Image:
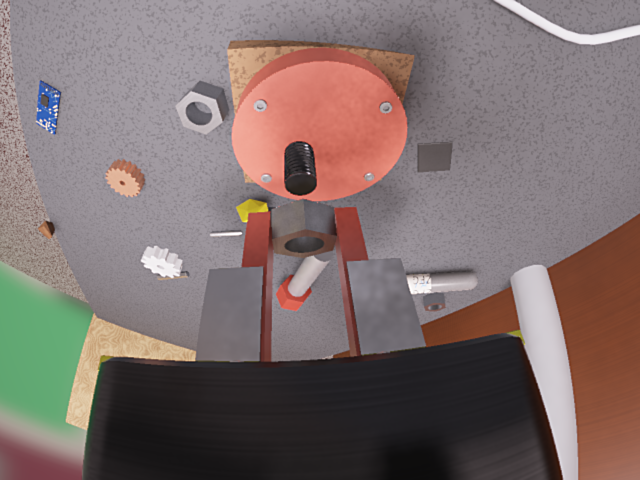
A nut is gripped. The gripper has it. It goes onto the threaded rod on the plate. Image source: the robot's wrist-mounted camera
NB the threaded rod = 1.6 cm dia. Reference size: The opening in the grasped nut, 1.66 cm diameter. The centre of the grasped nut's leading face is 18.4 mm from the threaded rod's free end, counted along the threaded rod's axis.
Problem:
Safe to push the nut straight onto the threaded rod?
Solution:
No. Swing the nut's rear end 10 degrees towards the camera, pivoting on its leading end. Then guide it straight on.
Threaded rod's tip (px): (300, 185)
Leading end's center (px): (302, 216)
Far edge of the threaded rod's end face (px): (301, 195)
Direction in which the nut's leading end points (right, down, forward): [-0.09, -0.91, 0.41]
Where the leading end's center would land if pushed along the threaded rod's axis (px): (300, 185)
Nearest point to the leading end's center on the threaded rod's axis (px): (302, 215)
